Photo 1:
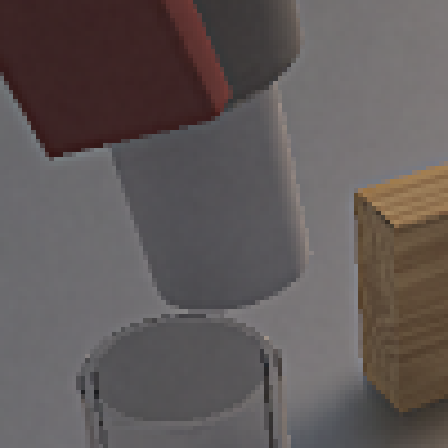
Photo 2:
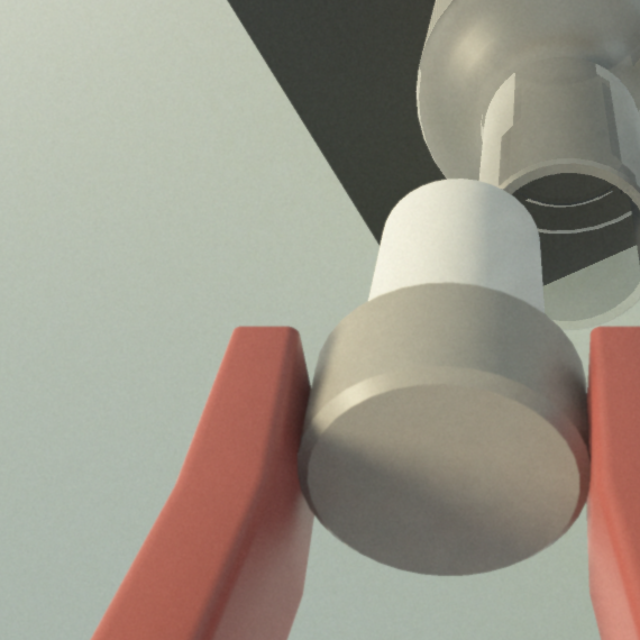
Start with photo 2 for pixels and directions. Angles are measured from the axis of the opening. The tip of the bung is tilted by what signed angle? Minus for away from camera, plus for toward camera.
+9°

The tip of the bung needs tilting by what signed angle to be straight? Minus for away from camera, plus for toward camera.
-9°

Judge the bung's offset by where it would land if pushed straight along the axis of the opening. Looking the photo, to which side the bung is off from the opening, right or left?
Left

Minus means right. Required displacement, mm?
-11.4 mm

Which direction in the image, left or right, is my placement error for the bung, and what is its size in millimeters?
Left, 11.4 mm

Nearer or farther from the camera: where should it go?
farther
